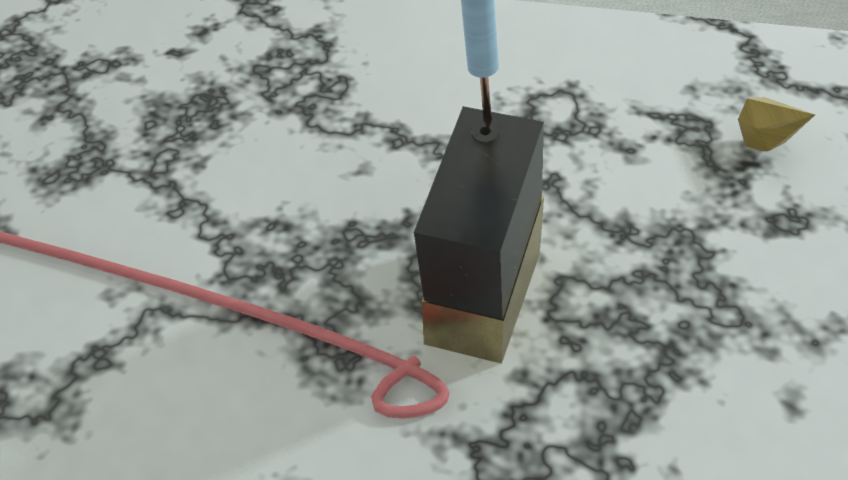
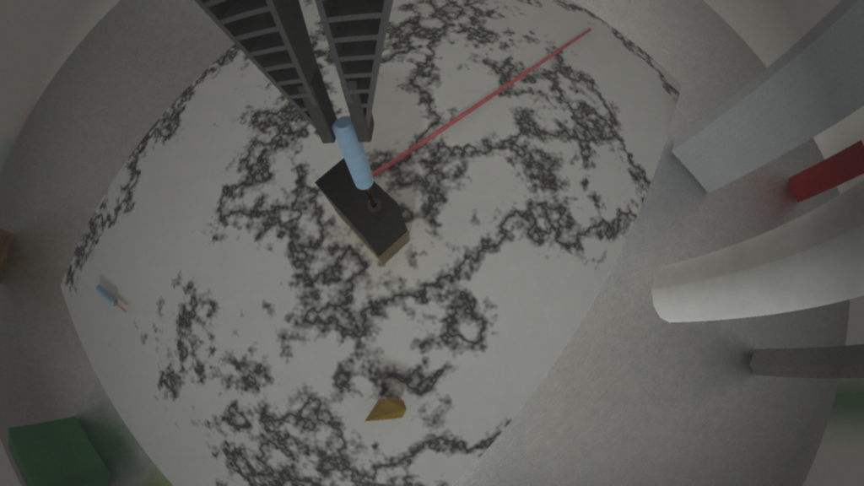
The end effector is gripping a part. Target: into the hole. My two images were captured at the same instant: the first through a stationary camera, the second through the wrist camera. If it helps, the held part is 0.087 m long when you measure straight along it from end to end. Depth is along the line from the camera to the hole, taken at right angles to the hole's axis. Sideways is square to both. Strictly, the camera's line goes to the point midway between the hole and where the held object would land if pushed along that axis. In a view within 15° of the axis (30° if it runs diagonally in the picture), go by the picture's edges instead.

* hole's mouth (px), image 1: (485, 130)
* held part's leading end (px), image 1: (488, 128)
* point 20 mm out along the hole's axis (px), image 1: (483, 96)
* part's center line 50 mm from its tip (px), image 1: (480, 30)
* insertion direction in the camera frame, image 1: [0.07, 0.56, 0.83]
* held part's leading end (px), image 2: (373, 205)
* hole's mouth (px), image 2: (374, 204)
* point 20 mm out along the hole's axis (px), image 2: (367, 190)
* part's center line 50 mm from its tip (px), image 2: (358, 165)
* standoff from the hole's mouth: 1.1 mm
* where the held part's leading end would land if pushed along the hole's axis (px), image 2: (373, 206)
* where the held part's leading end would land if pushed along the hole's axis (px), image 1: (488, 130)
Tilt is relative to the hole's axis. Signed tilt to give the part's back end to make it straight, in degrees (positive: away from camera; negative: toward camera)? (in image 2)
+2°
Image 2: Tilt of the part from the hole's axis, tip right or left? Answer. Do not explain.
left
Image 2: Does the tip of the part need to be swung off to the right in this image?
Yes.
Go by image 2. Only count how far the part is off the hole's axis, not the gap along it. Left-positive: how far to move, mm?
-0.9 mm
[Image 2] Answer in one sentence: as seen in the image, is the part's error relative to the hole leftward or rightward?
Its error is leftward.
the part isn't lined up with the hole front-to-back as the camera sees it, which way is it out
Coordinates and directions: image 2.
forward, toward the camera
